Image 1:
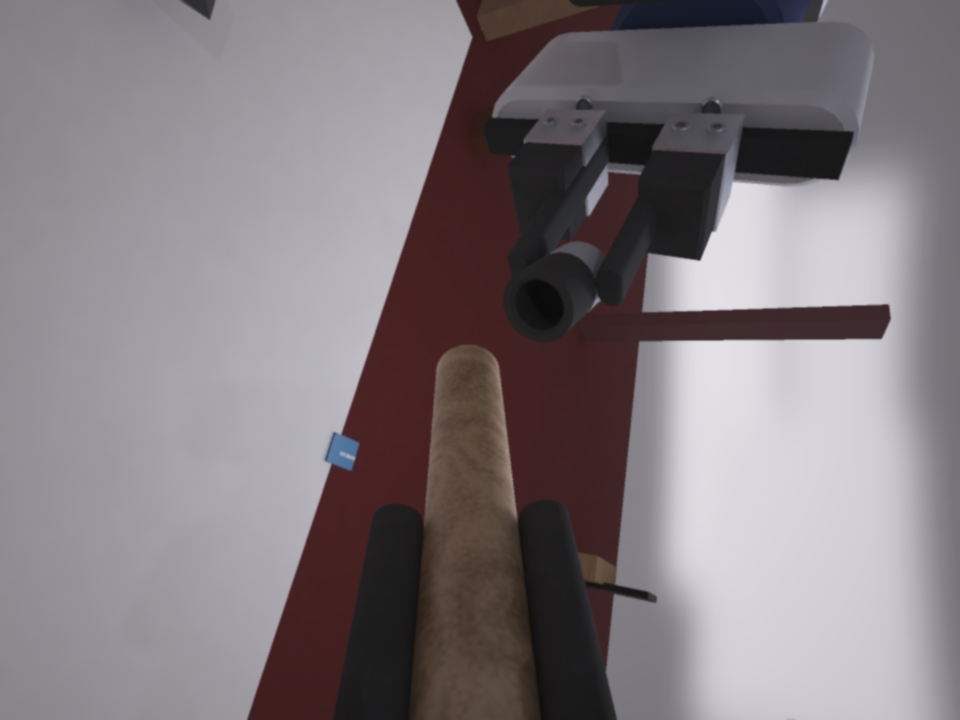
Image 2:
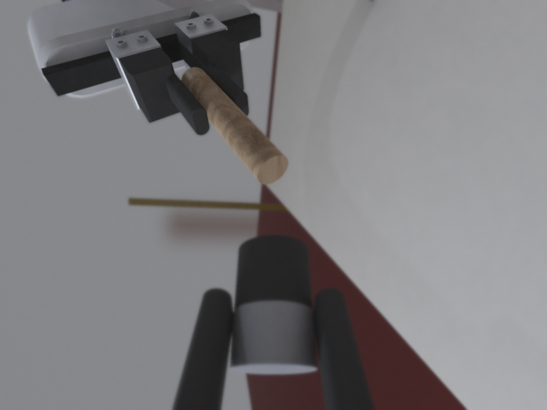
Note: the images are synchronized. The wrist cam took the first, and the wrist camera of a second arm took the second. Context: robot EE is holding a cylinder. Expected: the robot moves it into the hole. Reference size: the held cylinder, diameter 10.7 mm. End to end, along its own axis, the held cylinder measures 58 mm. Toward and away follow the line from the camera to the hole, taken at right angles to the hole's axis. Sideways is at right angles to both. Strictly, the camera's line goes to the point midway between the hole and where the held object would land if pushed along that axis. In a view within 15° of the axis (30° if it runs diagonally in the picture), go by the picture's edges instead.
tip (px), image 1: [467, 372]
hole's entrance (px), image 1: [537, 306]
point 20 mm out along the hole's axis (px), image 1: [489, 343]
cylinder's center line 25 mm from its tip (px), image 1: [469, 474]
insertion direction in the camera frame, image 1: [0.51, -0.41, 0.76]
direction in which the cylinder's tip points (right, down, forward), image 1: [-0.03, -0.50, 0.86]
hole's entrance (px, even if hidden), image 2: [273, 251]
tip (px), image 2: [273, 170]
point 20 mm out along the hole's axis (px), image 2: [273, 185]
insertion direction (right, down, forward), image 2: [0.00, 0.82, -0.57]
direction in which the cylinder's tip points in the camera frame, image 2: [0.54, 0.67, -0.51]
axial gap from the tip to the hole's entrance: 27.4 mm
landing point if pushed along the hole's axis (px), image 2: [273, 256]
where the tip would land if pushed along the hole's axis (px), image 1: [536, 317]
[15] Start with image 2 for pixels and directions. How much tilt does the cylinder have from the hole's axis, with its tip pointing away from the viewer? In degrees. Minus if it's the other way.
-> -2.4
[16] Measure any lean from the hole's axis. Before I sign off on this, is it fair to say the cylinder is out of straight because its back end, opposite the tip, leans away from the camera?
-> Yes
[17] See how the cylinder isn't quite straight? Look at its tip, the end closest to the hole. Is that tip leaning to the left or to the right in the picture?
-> Right
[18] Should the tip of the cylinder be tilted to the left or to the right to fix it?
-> The tip should be tilted to the left.
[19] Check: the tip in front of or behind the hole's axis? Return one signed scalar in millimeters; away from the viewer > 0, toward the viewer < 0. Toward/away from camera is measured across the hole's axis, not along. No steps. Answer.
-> 2.4
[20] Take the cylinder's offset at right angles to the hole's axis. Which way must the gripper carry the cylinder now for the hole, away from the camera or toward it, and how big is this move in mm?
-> Toward the camera, 2.4 mm.
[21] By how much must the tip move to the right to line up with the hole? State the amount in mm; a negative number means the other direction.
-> 0.1
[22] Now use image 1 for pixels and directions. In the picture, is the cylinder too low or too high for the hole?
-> It's too low in the picture.
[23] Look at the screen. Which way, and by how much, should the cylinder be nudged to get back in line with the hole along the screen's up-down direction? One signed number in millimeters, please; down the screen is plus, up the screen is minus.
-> -1.7 mm
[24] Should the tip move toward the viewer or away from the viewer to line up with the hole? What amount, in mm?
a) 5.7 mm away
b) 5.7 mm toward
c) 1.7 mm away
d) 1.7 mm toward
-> d
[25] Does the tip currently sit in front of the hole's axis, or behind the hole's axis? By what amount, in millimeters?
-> 1.7 mm behind
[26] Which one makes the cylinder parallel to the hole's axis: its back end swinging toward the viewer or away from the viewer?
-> away
